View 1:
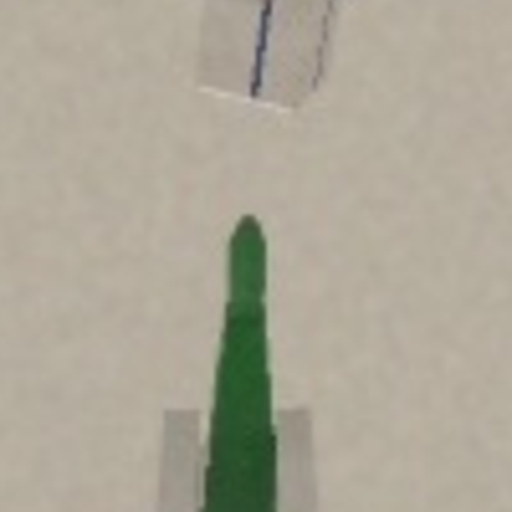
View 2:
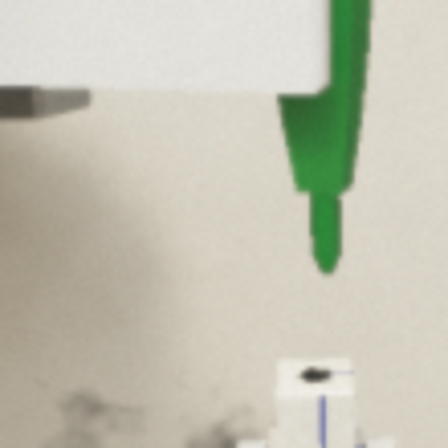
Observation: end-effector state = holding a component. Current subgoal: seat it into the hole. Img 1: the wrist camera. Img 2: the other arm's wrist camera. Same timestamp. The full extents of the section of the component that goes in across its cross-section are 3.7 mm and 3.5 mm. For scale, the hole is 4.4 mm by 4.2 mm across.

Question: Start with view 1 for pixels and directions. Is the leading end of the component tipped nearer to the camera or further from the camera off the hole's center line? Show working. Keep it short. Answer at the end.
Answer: Leading end at (248, 217)
30 mm back along its center line: (239, 487)
If it were straight, that would be at (210, 476)
The difference has a component of 8.1 px nearer to the camera
At about 5.16 px/mm, that's 8.1 / 5.16 = 1.6 mm
Its back end leans asin(1.6 / 30) = 3° that way, so its leading end points further from the camera
Answer: Further
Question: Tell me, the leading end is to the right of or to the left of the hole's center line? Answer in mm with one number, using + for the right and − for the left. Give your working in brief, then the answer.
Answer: Leading end at (248, 217), hole at (261, 86)
Gap along the axis ≈ 13.5 mm
Pushed straight in, it lands at (268, 81)
Its miss has a component of 5.7 px to the right
Scale that way ≈ 10.99 px/mm
Offset = 5.7 / 10.99 = 0.5 mm
Answer: 0.5
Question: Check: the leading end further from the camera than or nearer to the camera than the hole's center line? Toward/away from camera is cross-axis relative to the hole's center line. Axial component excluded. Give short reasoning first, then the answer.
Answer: View 1: leading end at (248, 217), hole at (261, 86)
View 2: leading end at (327, 274), hole at (315, 375)
Let g be the gap along the axis, d the offset away from view 1's camera, and s the offset to the right in view 1
s ≈ 0.5 mm
In view 1 it looks 12.2 mm out along the axis: 0.95 g - 0.32 d = 12.2
In view 2 it looks 1.6 mm across the axis (right is positive): 0.96 d + 0.29 s = 1.6
Solving: g = 13.4 mm, d = 1.5 mm
Answer: Further
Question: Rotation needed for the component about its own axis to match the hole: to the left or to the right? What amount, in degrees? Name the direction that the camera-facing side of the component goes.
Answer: Unclear from this view: somewhere between 33 deg left and 1 deg right. A closer look or another angle would help.
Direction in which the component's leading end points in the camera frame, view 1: [0.02, -0.87, -0.49]
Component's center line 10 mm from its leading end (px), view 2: (324, 190)
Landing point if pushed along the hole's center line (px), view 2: (328, 374)
